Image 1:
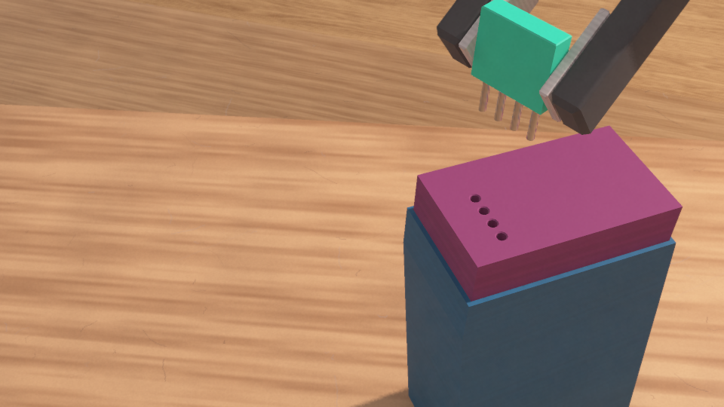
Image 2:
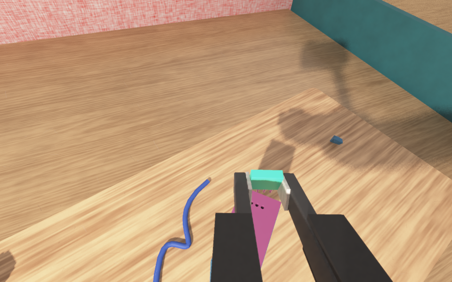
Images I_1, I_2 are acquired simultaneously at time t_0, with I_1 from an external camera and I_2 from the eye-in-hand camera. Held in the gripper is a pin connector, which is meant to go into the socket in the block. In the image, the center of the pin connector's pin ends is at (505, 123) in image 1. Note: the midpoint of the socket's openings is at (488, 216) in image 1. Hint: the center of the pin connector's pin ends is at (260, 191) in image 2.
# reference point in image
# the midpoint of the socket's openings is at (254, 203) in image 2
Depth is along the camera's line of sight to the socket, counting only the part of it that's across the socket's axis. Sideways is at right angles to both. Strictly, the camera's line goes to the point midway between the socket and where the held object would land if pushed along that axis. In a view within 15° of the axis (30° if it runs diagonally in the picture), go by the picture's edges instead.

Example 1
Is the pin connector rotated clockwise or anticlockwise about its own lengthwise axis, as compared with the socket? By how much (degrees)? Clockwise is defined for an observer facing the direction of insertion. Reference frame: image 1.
anticlockwise, 23°
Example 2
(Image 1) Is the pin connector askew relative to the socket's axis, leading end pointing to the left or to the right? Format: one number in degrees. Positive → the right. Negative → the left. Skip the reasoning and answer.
0
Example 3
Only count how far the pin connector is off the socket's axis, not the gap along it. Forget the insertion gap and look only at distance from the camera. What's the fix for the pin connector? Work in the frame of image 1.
Move it toward the camera.
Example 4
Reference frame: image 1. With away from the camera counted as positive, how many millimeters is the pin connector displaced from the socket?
2 mm
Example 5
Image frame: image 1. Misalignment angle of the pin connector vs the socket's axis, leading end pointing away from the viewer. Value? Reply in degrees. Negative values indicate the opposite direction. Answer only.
-1
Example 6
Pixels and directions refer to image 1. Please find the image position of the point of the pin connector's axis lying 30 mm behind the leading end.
(526, 20)
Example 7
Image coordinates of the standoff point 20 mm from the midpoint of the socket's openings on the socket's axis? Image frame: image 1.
(498, 162)
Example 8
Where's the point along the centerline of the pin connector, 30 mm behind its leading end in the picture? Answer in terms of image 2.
(267, 173)
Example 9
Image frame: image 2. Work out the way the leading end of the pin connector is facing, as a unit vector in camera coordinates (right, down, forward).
[-0.04, 0.56, 0.83]
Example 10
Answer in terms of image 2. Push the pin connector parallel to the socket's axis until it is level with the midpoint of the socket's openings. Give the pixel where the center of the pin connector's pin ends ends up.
(255, 205)
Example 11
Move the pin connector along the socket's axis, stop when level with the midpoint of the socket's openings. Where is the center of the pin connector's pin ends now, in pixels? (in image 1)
(488, 211)
